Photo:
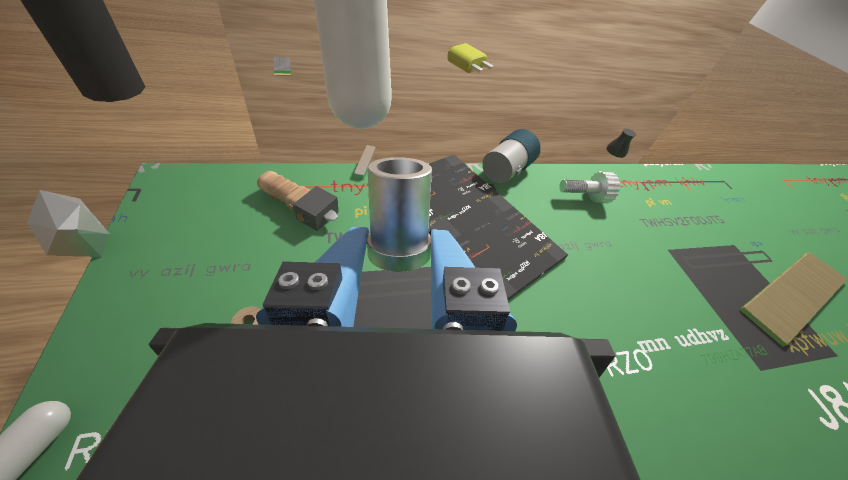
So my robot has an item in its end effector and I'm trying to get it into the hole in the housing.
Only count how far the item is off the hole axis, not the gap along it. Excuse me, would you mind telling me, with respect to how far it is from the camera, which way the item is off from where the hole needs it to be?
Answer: Too near the camera

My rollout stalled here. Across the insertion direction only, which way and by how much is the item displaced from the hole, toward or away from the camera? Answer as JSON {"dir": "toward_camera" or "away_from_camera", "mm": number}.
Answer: {"dir": "toward_camera", "mm": 24.8}

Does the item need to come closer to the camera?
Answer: No.

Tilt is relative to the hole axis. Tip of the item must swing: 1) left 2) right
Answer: 1

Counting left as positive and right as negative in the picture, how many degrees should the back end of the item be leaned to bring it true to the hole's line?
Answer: -3°

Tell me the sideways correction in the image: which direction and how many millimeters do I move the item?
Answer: Right, 11.1 mm
